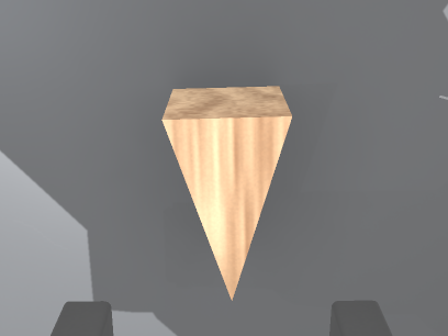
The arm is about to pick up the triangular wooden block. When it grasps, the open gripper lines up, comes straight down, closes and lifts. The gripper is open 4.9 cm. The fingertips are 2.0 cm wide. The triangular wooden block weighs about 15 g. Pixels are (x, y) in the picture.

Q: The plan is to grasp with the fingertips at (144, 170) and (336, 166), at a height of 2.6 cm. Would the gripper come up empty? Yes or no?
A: No
